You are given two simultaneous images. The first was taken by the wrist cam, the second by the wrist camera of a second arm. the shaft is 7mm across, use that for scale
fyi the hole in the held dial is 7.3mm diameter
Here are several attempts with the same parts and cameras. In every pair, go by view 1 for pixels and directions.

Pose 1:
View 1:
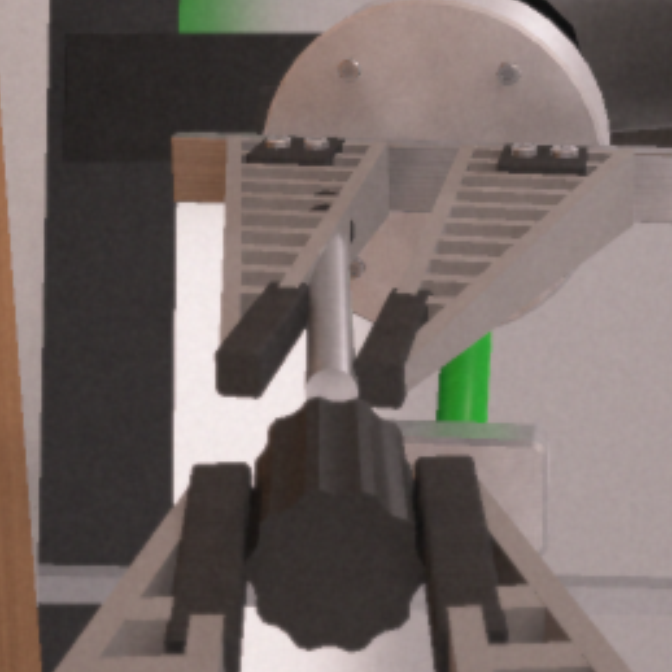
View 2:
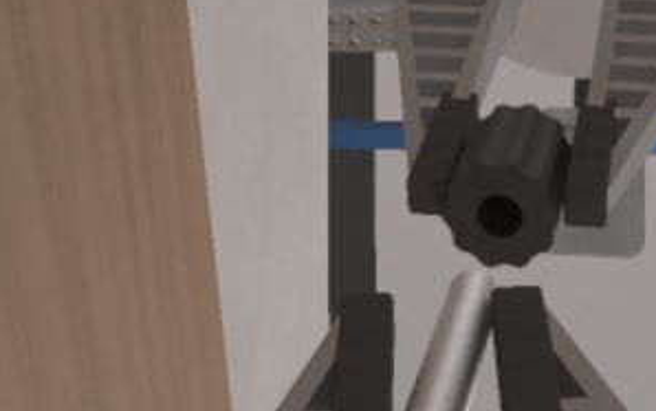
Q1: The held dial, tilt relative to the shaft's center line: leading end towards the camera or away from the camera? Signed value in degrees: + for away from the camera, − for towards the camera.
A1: 0
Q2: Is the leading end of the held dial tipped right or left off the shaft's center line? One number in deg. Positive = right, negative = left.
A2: 0
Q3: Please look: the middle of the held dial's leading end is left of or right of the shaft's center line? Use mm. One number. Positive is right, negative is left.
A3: 0.0
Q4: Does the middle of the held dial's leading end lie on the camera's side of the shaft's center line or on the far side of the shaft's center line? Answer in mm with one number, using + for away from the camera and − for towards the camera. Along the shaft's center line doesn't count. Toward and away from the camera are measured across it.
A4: 0.0

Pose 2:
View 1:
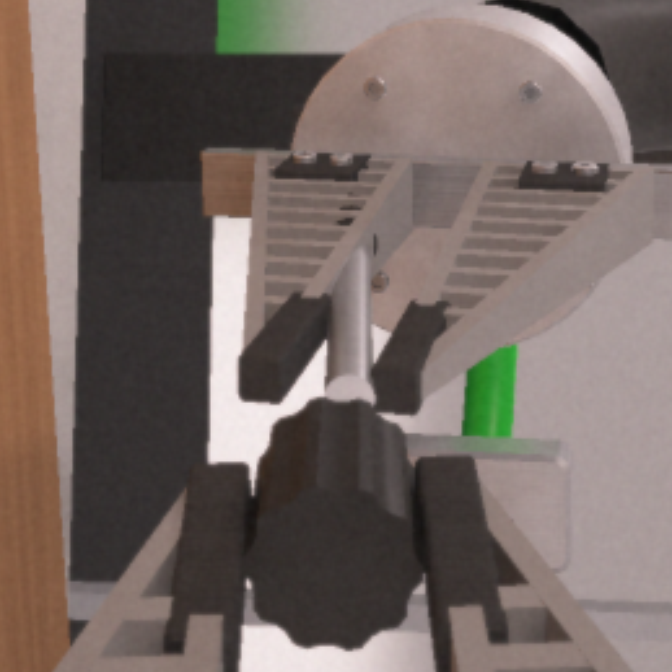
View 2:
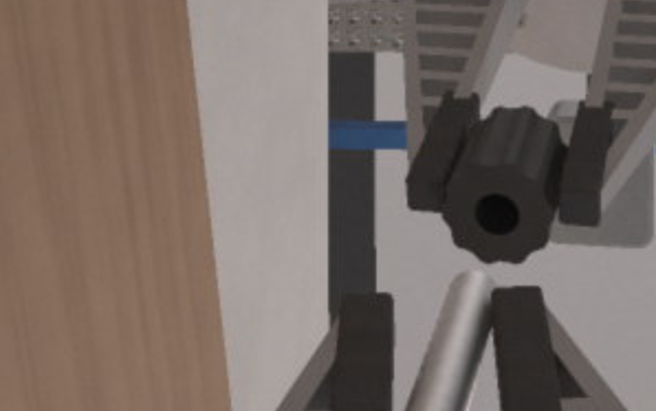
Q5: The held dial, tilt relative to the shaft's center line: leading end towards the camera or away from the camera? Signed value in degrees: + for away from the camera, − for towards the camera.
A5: 0
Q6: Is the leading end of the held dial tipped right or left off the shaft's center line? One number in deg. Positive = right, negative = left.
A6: 0
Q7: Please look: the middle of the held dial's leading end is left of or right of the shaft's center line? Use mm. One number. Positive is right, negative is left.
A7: -1.4
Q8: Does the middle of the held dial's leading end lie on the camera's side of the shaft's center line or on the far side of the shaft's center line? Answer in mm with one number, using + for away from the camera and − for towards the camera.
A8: -2.7
